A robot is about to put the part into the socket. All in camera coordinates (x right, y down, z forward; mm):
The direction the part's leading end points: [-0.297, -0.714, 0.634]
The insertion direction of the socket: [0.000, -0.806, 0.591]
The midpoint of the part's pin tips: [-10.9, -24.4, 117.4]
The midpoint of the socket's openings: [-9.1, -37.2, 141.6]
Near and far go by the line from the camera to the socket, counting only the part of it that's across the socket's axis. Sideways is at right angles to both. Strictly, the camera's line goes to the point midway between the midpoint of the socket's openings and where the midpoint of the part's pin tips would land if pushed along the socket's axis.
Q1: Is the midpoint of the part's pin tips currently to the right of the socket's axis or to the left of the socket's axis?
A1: left
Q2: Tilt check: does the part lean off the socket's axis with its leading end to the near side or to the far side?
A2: far side
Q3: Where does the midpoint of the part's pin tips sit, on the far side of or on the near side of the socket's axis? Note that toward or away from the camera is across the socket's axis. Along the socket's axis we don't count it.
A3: near side
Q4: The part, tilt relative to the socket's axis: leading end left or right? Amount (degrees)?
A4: left, 17 deg
